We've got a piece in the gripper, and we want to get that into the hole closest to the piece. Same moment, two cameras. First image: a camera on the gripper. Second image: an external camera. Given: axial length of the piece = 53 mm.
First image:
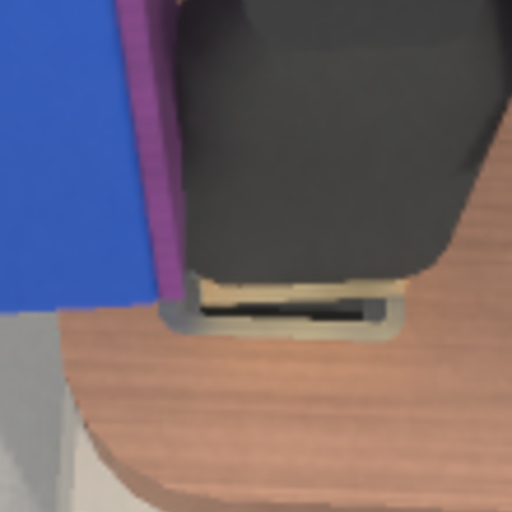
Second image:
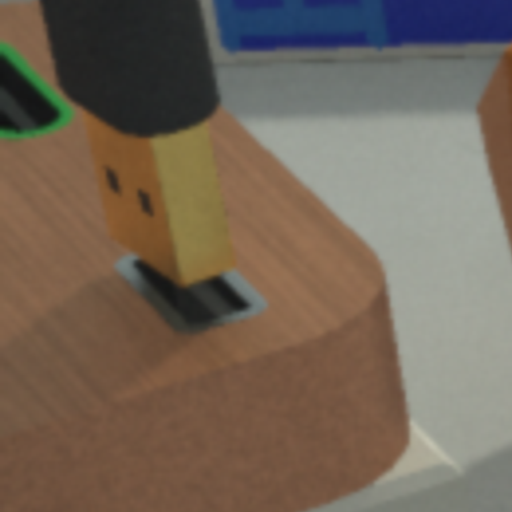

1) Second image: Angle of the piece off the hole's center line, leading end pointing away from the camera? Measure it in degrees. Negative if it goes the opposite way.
-2
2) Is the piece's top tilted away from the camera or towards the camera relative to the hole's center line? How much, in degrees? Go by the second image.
Away, 2 degrees
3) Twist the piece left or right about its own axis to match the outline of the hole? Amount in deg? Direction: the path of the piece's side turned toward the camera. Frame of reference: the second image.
Left, 5 degrees
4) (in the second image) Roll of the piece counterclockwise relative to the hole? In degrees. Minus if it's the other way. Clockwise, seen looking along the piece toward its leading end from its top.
5
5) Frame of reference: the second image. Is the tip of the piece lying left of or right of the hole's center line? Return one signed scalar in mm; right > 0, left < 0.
-0.8
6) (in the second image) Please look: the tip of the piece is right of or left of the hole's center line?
Left
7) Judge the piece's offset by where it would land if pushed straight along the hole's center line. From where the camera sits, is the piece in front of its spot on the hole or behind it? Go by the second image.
behind
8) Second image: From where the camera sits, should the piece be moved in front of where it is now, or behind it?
in front
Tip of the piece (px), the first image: (300, 263)
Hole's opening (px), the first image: (282, 279)
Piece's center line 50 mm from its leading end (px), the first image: (359, 11)
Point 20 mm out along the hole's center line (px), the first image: (282, 200)
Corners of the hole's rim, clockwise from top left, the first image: (180, 235), (387, 243), (385, 323), (177, 314)
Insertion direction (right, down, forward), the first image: [0.02, 0.33, 0.95]
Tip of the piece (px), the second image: (173, 254)
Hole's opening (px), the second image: (190, 285)
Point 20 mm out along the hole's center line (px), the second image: (141, 31)
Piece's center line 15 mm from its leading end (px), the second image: (132, 60)
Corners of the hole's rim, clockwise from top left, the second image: (129, 262), (190, 244), (253, 308), (191, 327)
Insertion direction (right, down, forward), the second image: [0.05, 0.83, 0.56]
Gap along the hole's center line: 2.3 mm
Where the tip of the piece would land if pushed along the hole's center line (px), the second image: (178, 282)
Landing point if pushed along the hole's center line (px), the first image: (300, 271)
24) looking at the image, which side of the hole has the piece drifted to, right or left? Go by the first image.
right
